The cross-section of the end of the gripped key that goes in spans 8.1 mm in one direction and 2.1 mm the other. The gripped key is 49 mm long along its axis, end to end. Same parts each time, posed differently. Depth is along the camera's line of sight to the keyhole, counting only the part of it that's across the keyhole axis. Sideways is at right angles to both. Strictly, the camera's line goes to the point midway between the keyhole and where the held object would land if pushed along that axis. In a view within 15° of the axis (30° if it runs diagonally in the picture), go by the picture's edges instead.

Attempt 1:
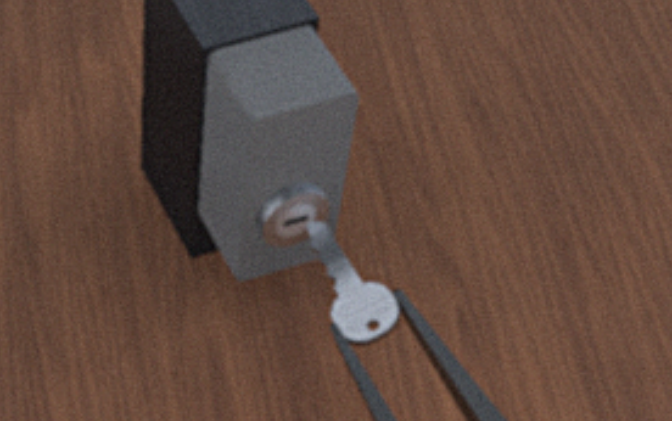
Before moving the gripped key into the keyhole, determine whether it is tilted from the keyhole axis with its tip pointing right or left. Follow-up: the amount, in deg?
0.0 deg
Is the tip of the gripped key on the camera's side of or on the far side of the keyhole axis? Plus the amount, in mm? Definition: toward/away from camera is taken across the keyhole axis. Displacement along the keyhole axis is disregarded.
Far side, 3.7 mm
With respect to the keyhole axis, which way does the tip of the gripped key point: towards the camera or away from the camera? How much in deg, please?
Towards, 0.5 deg
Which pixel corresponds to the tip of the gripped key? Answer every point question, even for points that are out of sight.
(309, 224)

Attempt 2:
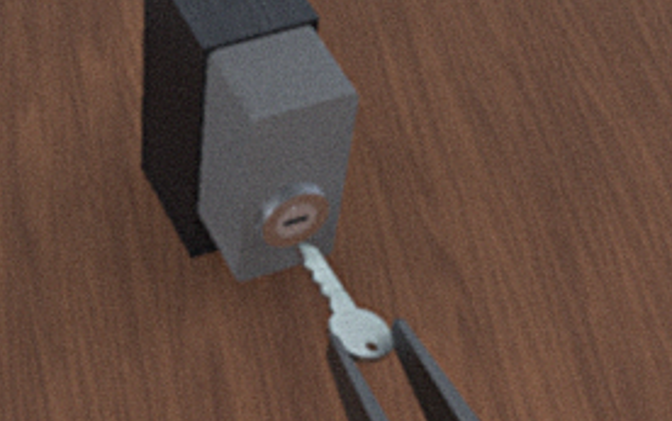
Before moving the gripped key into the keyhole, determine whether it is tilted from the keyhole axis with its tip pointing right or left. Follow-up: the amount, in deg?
Left, 2.0 deg
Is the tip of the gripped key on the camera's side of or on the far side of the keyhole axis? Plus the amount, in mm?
Camera's side, 2.0 mm
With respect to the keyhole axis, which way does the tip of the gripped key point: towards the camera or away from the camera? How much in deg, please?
Towards, 1.1 deg
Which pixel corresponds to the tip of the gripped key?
(299, 245)

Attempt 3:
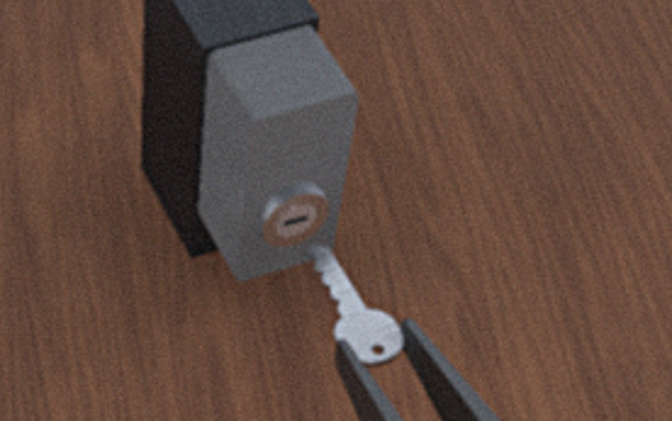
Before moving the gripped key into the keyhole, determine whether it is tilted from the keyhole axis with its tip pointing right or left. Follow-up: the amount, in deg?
0.0 deg
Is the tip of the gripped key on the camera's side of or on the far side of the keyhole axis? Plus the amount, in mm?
0.0 mm
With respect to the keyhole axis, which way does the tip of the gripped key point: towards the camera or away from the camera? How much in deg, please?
0.0 deg
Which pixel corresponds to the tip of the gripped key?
(312, 247)

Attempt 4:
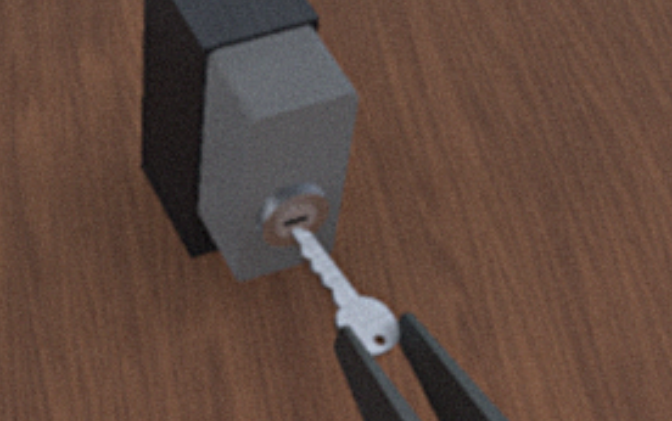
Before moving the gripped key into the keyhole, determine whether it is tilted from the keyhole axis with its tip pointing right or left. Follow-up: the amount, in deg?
Left, 5.3 deg
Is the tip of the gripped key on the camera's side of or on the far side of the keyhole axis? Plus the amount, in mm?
Camera's side, 3.1 mm
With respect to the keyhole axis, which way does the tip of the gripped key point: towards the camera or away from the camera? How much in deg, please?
Towards, 17.6 deg
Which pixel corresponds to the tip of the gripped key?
(293, 230)

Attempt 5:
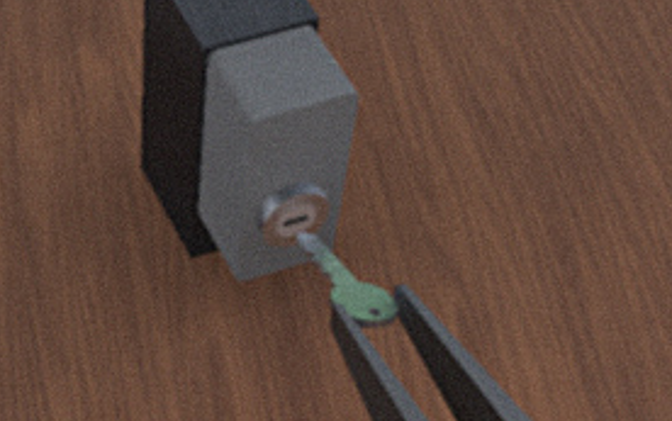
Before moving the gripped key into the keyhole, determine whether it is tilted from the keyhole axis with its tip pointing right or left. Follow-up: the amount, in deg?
Left, 7.5 deg
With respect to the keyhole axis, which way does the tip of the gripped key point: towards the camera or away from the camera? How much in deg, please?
Away, 9.4 deg
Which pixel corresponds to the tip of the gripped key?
(300, 235)

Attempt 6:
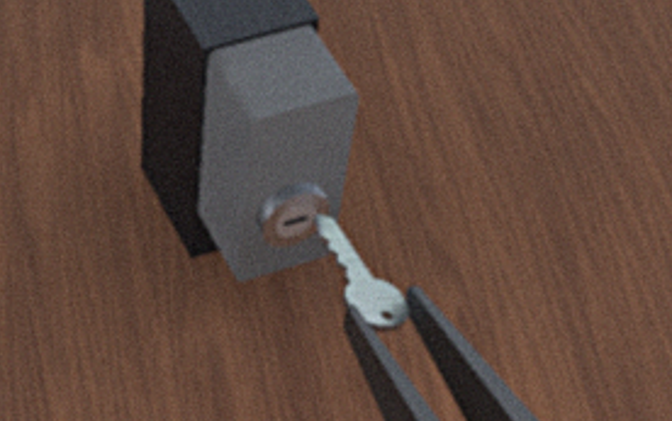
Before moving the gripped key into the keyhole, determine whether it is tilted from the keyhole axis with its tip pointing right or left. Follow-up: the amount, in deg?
Left, 1.2 deg
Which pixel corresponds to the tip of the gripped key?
(317, 216)

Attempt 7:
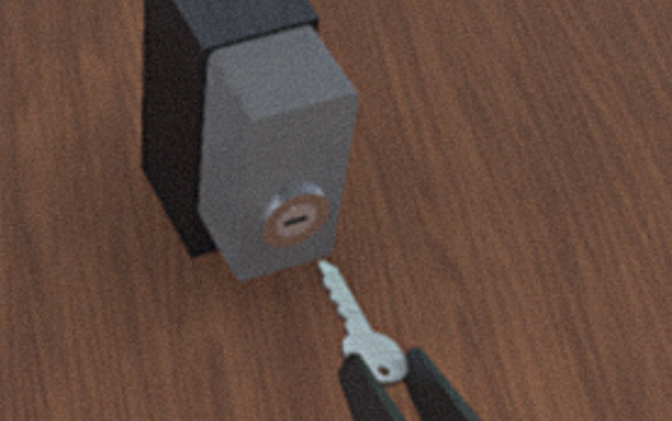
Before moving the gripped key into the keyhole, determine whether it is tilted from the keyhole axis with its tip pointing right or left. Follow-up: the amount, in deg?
Right, 2.0 deg
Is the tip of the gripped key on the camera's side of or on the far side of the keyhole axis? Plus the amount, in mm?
Camera's side, 4.6 mm
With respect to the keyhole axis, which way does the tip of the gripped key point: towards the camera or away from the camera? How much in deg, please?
Away, 1.1 deg
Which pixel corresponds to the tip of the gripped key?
(320, 264)

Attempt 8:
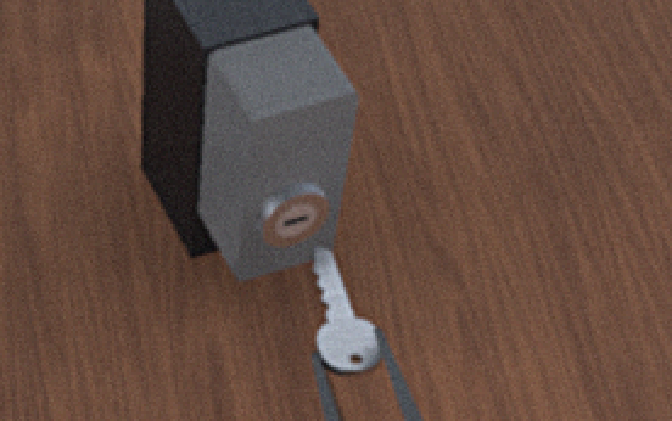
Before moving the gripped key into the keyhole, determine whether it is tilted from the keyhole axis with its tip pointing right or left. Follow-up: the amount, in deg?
Right, 9.6 deg
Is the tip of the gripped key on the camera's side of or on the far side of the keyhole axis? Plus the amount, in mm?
Camera's side, 1.2 mm
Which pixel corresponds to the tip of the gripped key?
(315, 248)
